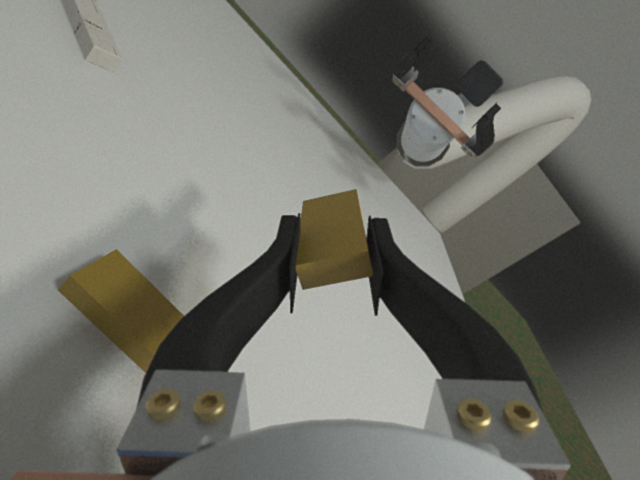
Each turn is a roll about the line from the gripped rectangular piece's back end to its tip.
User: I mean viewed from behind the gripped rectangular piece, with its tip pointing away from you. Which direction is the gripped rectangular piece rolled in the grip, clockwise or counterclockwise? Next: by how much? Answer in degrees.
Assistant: Counterclockwise, 15°
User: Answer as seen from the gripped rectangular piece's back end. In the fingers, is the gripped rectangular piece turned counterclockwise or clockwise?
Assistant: Counterclockwise
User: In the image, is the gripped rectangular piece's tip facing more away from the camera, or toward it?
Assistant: Away
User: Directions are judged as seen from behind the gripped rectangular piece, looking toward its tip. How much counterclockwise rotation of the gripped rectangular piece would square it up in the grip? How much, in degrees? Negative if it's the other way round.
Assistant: -15
